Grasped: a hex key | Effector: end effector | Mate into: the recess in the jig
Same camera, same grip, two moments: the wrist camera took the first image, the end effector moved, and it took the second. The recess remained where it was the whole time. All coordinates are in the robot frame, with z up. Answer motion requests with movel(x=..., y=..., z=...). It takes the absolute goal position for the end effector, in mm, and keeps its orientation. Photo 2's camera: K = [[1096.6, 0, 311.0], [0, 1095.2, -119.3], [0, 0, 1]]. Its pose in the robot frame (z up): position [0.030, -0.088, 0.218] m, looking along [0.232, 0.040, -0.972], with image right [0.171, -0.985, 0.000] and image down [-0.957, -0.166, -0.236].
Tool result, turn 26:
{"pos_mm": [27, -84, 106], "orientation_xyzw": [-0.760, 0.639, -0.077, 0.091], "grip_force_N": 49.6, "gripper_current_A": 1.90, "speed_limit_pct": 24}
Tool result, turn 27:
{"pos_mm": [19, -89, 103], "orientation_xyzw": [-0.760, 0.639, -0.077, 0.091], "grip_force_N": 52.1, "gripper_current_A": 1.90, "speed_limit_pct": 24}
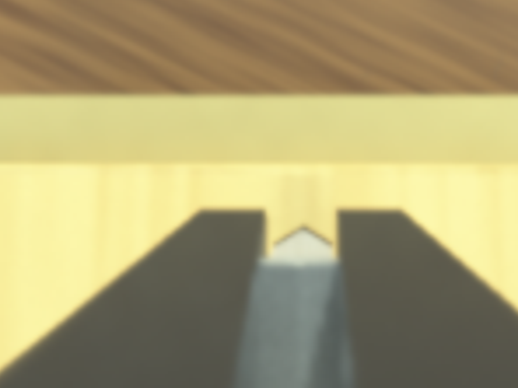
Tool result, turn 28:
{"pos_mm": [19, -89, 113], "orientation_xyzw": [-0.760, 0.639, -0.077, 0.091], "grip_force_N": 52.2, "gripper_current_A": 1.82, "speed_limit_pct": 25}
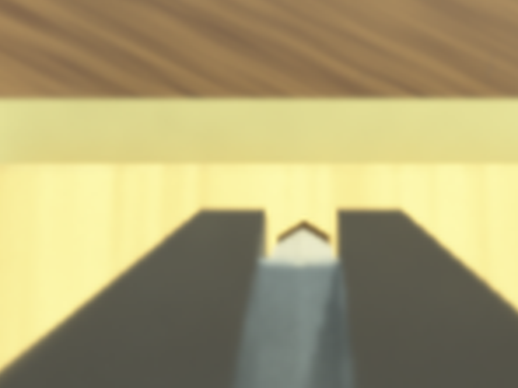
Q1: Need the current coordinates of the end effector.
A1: [19, -89, 113]

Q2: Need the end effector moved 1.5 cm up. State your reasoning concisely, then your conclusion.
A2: Now at [19, -89, 113]
Move by [0, 0, 15]
x: 19 + 0 = 19
y: -89 + 0 = -89
z: 113 + 15 = 128
Final answer: movel(x=19, y=-89, z=128)
